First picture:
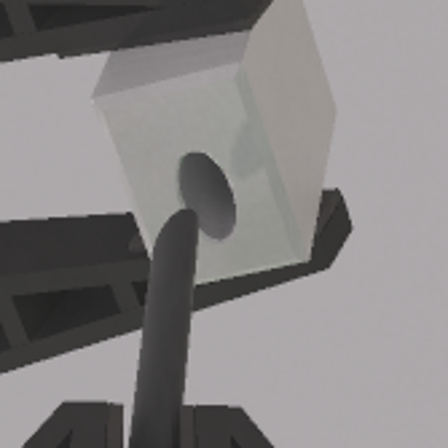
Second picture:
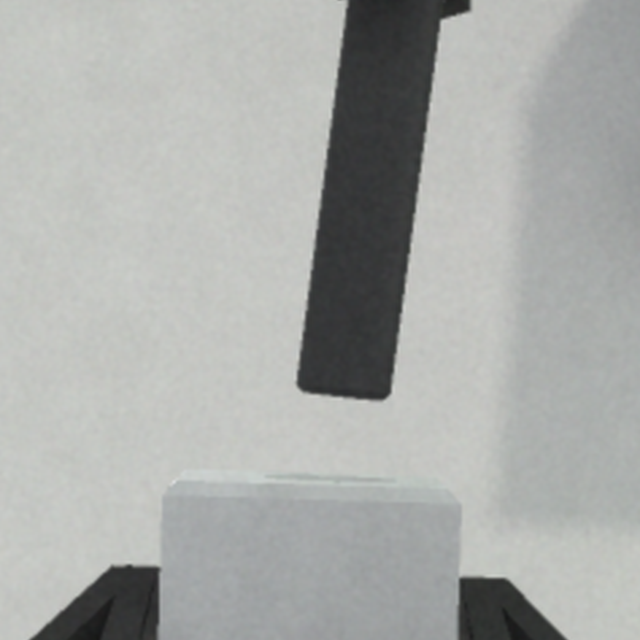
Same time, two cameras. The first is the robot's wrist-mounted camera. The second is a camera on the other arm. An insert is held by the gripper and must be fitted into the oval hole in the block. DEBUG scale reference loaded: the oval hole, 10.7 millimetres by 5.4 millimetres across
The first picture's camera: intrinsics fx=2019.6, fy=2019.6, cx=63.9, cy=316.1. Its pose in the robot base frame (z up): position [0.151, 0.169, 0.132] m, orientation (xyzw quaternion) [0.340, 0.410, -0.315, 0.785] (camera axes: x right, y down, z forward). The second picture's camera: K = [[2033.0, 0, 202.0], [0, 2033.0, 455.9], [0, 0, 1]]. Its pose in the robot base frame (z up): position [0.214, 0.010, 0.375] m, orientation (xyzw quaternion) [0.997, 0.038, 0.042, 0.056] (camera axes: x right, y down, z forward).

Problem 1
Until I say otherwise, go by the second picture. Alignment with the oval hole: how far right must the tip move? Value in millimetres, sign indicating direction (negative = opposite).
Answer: -0.8
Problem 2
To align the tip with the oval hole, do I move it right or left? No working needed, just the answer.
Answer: left
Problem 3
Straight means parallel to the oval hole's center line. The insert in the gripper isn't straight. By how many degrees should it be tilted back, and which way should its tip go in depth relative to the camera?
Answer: 3°, tip away from the camera
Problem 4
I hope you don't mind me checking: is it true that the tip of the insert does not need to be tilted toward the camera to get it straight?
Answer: Yes
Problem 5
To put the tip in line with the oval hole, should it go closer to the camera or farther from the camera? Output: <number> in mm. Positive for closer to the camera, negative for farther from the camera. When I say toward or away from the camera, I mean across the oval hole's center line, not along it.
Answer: -2.7
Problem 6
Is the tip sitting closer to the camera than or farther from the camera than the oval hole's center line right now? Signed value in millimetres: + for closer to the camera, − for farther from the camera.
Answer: +2.7
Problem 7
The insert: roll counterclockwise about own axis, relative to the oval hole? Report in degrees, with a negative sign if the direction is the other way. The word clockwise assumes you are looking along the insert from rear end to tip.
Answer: -38
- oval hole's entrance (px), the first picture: [207, 197]
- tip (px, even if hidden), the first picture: [175, 241]
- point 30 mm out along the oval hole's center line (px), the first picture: [163, 348]
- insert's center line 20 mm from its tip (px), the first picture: [162, 358]
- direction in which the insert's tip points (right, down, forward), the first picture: [0.10, -0.59, 0.80]
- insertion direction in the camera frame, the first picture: [0.19, -0.51, 0.84]
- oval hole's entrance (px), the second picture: [329, 478]
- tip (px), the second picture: [341, 396]
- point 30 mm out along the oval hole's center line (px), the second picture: [340, 118]
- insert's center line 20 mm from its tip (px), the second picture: [373, 155]
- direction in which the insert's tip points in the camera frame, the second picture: [-0.13, 0.99, 0.01]
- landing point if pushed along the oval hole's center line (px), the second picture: [339, 481]
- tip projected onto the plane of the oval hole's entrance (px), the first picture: [185, 209]
